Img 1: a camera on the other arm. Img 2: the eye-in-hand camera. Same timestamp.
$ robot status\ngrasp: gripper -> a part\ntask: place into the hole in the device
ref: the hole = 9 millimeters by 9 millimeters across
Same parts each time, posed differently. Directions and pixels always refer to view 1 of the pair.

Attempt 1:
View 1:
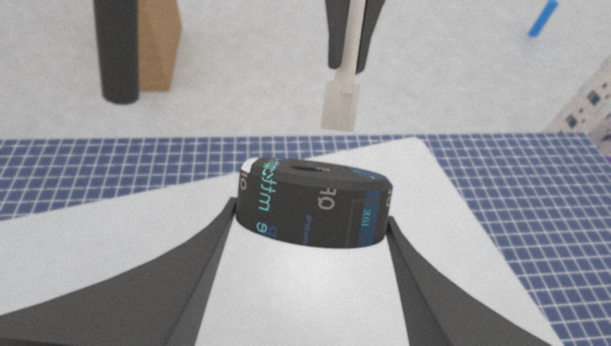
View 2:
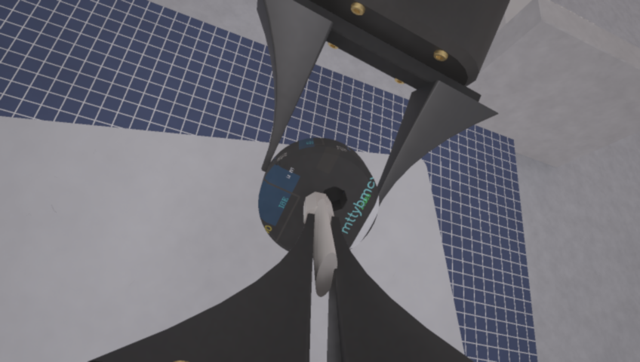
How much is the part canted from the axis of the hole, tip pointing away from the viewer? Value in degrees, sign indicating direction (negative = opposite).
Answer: 0

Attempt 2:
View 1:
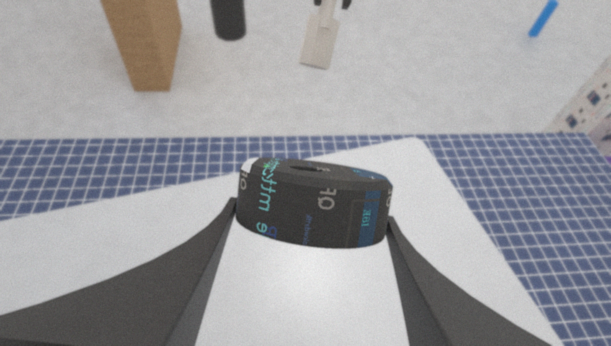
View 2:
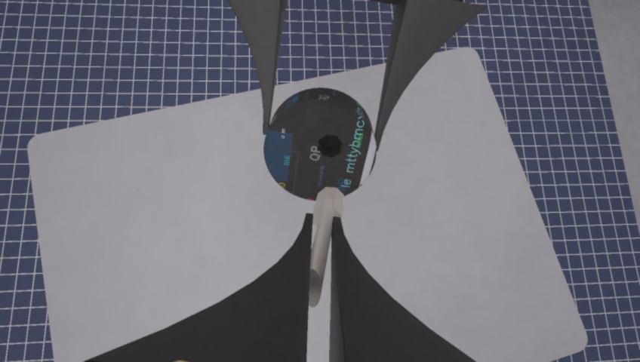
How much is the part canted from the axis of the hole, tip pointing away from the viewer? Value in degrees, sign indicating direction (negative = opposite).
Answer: 3

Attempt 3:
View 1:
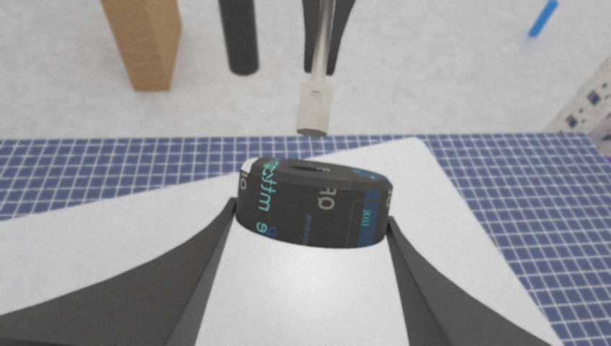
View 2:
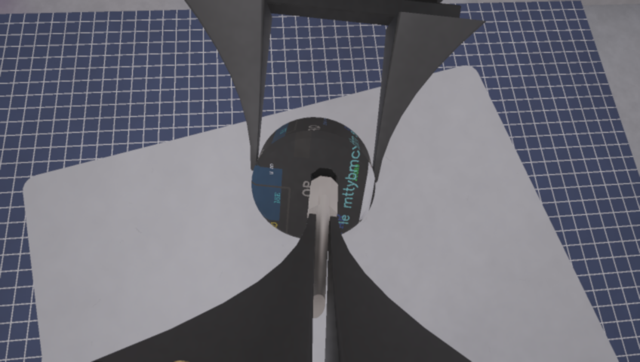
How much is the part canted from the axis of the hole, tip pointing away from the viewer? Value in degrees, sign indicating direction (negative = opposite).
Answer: -16
